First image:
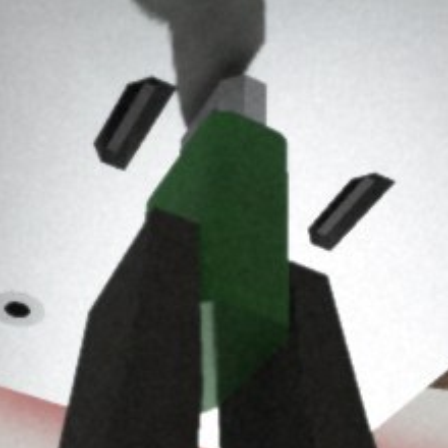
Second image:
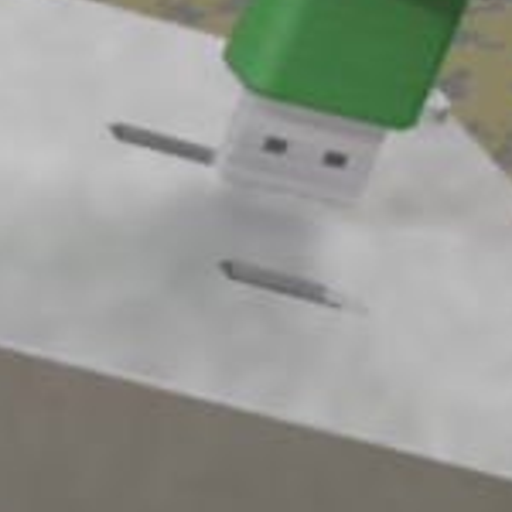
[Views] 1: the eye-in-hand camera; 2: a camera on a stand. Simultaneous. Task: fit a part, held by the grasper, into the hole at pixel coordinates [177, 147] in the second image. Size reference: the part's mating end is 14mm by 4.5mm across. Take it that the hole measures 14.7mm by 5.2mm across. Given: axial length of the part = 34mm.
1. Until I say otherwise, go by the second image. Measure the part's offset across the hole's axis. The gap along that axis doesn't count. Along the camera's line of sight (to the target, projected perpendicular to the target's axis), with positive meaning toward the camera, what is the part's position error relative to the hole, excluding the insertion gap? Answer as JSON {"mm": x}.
{"mm": 3.6}
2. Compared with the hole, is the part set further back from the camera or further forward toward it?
Further forward
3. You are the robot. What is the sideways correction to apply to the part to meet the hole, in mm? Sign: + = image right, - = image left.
-9.9 mm
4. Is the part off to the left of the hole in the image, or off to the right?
It's off to the right.
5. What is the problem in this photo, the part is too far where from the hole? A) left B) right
B
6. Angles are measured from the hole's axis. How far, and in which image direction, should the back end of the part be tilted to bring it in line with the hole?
2° to the right
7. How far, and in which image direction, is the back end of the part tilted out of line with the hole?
2° to the left
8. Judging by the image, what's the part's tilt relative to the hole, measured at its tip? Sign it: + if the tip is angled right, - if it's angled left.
2°
